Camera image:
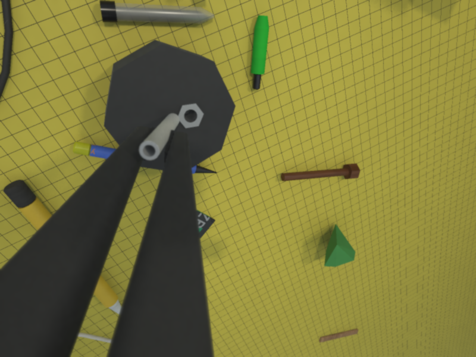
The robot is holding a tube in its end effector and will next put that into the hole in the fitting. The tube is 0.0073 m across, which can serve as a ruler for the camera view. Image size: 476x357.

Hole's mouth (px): (190, 116)
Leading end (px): (172, 119)
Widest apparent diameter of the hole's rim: 13 px
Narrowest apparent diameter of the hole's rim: 13 px
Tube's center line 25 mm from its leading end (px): (166, 128)
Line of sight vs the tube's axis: 12°
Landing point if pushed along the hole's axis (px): (172, 118)

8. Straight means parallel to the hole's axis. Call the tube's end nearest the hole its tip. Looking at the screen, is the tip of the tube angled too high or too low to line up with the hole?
Too low

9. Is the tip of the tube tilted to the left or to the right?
The tip is tilted to the right.

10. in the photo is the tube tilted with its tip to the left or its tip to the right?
right

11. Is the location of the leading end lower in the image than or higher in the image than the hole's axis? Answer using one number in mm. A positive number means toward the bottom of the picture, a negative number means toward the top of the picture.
0
